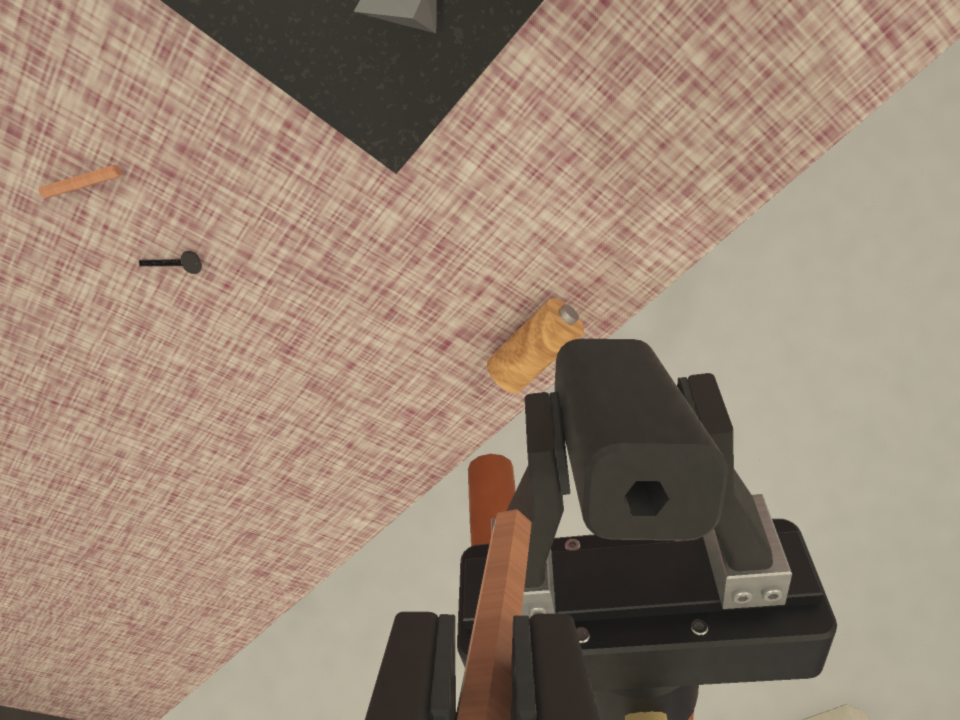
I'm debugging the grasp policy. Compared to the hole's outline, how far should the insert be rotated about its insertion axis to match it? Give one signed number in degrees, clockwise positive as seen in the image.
17°

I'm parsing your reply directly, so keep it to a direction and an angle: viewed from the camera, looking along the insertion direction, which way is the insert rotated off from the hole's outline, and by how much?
counterclockwise 17°

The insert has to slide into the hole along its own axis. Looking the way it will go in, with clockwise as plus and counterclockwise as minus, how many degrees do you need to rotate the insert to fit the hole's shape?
+17°

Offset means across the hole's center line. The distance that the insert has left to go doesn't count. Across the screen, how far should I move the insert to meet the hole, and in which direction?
26.5 mm to the right

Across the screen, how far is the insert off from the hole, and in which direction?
26.5 mm to the left

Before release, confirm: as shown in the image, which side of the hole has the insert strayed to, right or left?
Left

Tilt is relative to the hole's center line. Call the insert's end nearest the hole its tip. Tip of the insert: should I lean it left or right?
Left.
